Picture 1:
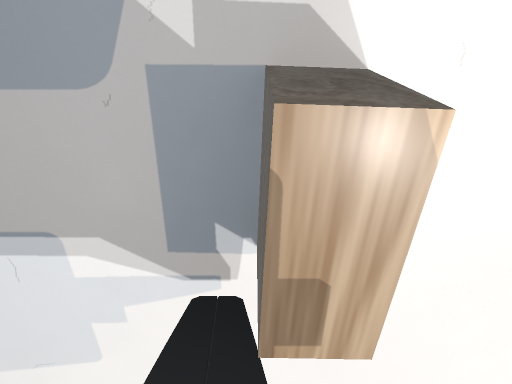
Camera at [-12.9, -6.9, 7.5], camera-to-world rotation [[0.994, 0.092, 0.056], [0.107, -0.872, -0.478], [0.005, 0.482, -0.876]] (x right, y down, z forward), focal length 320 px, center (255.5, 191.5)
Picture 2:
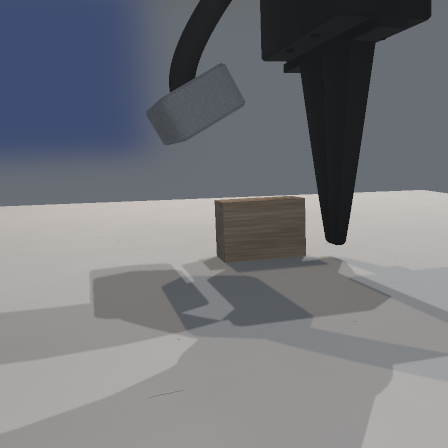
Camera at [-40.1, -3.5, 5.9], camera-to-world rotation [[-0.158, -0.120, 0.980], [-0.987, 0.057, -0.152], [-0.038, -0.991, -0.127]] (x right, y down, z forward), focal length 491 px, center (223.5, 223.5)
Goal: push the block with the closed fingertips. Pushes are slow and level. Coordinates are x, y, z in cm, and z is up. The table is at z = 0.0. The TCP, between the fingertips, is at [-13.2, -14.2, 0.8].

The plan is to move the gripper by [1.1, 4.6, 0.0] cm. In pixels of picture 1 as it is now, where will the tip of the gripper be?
[278, 161]

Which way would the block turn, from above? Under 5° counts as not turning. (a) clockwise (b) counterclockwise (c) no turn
c
